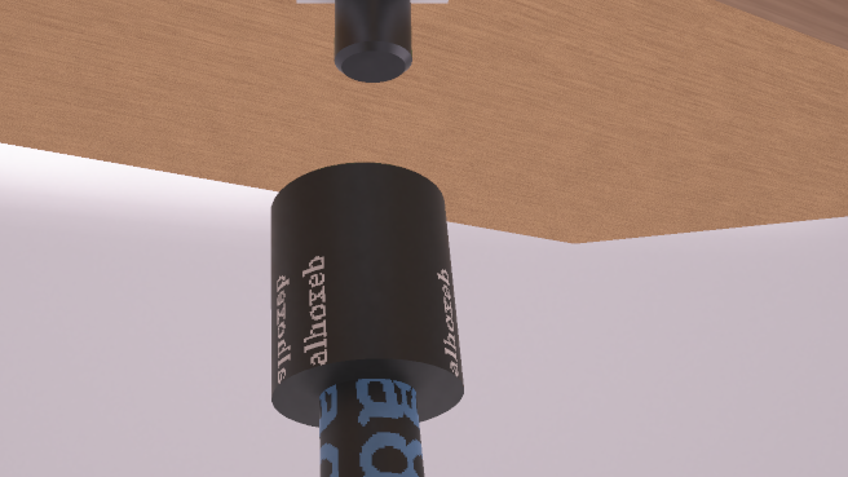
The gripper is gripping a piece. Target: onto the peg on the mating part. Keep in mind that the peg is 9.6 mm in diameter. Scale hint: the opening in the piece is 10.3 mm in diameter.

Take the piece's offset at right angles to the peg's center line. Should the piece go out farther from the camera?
Yes

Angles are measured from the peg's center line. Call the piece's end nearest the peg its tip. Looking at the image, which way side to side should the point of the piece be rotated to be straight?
Right

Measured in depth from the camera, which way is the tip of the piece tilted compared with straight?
Away from the camera

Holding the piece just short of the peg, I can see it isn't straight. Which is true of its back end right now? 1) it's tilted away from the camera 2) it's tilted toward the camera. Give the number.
2

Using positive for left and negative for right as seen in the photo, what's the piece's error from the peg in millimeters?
+2.0 mm

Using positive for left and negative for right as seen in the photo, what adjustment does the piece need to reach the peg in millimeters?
-2.0 mm

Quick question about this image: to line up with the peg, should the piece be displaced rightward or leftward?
It should be displaced rightward.
